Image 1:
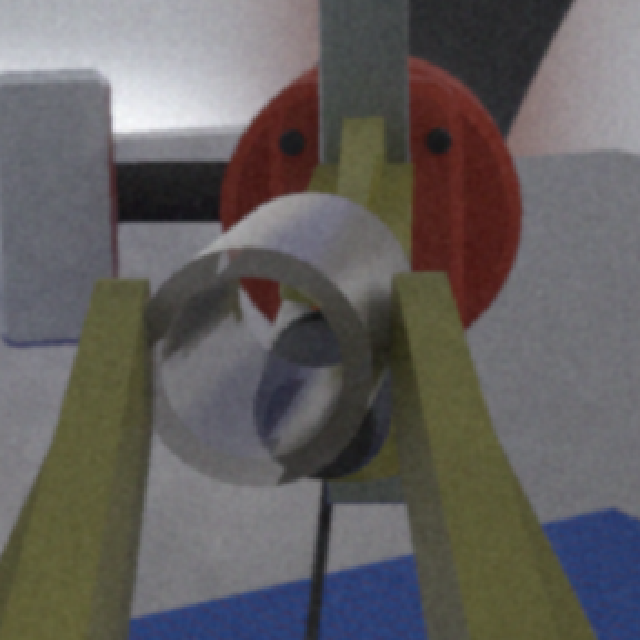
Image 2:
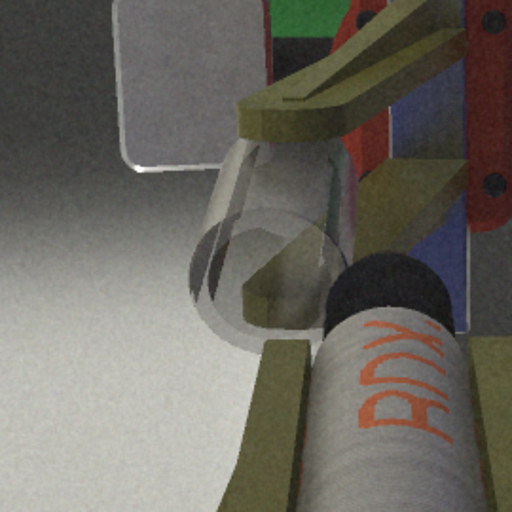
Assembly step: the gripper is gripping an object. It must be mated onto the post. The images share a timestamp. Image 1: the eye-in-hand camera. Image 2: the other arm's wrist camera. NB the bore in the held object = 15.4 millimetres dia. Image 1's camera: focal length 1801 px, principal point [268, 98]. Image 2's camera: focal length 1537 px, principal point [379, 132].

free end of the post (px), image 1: [319, 425]
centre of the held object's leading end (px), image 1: [314, 292]
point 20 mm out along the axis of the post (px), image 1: [308, 478]
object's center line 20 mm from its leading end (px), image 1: [278, 335]
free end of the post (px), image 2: [388, 296]
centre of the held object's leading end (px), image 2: [269, 283]
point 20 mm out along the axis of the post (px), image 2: [387, 246]
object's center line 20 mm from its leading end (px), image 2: [281, 221]
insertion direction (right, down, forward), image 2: [0.00, 0.23, -0.97]
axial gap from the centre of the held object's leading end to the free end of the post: 5 mm
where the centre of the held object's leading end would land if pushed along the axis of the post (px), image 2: [266, 298]
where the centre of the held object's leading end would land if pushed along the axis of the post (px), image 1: [316, 283]
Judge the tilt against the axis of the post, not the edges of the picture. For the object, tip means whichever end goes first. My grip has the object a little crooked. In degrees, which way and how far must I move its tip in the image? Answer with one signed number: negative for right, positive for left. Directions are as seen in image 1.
6°
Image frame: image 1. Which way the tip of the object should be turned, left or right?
It should be turned to the left.
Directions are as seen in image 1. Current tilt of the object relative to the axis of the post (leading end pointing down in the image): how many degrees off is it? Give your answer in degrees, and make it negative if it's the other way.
-1
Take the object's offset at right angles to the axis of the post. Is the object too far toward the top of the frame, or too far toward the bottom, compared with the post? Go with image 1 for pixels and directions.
Too far toward the top
